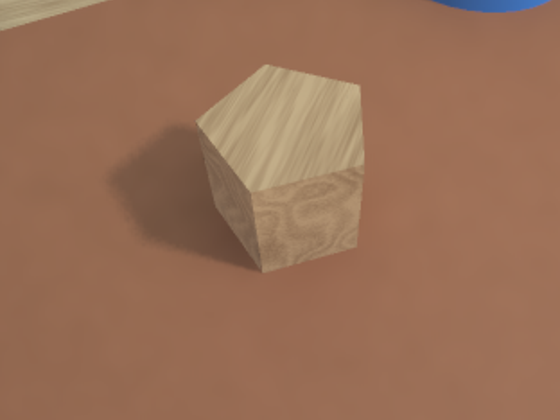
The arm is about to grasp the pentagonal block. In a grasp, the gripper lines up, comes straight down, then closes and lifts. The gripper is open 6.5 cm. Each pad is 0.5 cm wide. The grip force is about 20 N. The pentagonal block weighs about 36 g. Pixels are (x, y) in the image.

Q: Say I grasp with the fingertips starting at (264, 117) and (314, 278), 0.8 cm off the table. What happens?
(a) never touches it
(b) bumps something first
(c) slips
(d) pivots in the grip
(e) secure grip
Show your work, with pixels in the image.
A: Way in: clear.
The fingers overlap it by 3.2 cm from their tips.
Width at the pads: 4.5 cm
Once gripped, the pads press on it head-on.
Weight: about 36 g
Center of mass: (290, 168), 0.3 cm horizontally from the middle of where it's gripped
The pads can hold that.
Answer: e
